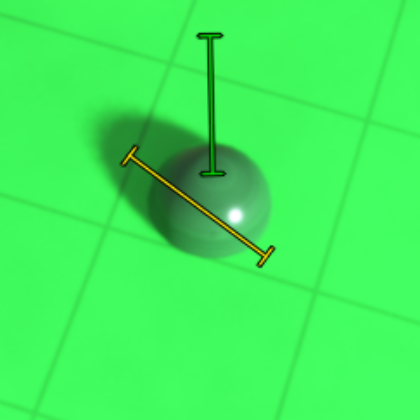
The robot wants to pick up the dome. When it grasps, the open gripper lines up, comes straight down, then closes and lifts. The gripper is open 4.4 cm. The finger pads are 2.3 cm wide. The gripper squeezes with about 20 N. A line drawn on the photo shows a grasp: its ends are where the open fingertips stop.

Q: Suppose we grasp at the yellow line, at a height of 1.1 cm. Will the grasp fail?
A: Yes
